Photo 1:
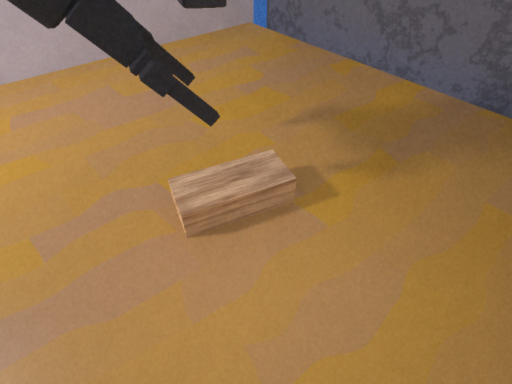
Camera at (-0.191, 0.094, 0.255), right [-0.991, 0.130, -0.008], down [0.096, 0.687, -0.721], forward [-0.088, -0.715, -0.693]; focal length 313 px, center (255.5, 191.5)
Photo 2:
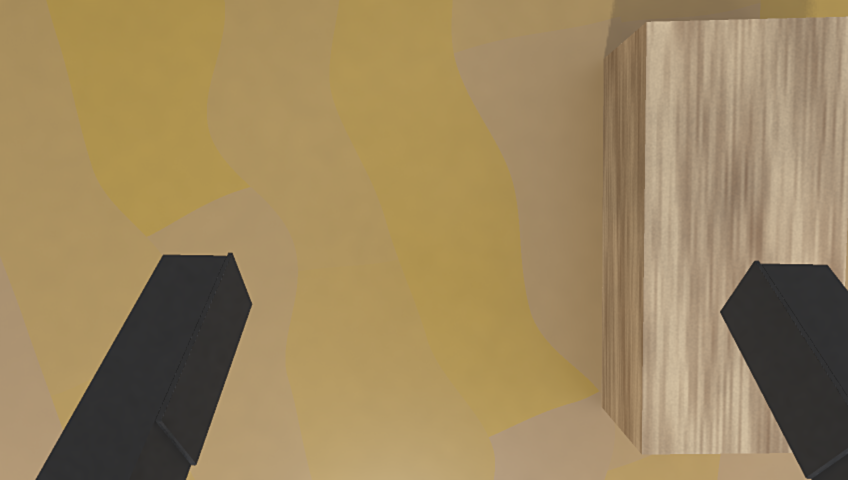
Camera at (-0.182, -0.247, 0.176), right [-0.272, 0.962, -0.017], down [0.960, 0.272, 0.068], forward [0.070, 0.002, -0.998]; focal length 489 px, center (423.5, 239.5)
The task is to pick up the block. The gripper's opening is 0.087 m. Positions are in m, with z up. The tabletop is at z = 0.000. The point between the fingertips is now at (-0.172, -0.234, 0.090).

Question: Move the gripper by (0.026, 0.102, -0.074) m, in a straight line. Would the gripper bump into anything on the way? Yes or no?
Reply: Yes
